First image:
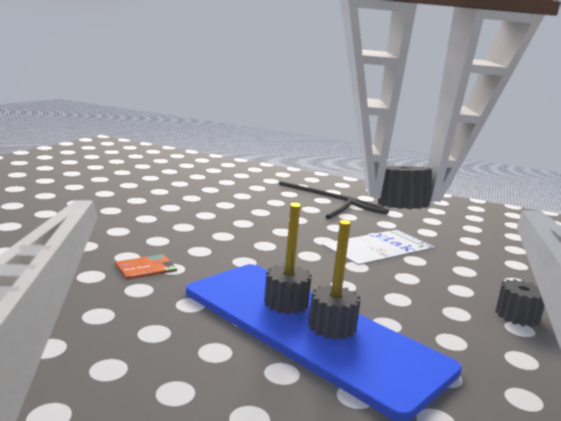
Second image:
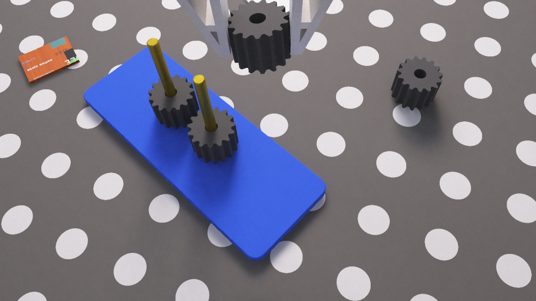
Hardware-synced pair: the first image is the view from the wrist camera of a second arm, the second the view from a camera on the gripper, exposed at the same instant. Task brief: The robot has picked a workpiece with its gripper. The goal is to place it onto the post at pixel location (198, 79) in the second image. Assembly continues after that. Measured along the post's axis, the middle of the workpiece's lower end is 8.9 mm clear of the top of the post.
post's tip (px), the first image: x=345, y=222
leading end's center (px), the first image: x=403, y=204
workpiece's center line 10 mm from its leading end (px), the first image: x=404, y=184
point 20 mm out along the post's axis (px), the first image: x=350, y=181
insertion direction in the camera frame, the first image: [-0.08, 0.95, 0.31]
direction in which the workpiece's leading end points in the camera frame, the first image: [-0.01, 0.98, 0.18]
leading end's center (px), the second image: x=262, y=53
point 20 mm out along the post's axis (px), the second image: x=190, y=47
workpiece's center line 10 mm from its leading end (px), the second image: x=259, y=34
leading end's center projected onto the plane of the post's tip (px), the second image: x=263, y=67
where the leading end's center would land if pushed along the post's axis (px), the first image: x=400, y=222

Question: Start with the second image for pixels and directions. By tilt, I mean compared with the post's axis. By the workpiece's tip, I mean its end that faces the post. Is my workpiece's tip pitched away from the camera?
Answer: No.

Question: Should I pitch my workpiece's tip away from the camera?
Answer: Yes.

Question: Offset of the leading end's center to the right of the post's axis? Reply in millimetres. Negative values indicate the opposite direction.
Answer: 28.7

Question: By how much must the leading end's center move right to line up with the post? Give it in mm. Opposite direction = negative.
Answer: -28.7

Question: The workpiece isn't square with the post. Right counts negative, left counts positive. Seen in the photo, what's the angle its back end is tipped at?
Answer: 3°

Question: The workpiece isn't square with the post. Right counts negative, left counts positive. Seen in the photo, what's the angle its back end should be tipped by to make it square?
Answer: -3°
